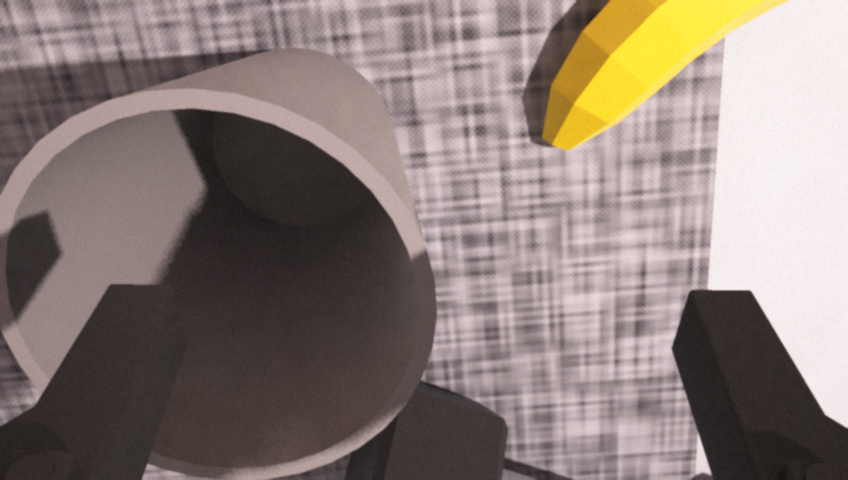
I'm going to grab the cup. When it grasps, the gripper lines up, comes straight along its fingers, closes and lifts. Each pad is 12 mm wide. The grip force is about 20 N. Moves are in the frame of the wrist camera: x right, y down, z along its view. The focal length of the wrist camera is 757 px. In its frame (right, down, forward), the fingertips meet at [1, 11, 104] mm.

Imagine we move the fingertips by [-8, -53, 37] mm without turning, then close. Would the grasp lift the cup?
No.

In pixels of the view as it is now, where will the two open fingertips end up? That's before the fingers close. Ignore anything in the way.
[201, 15] and [570, 18]
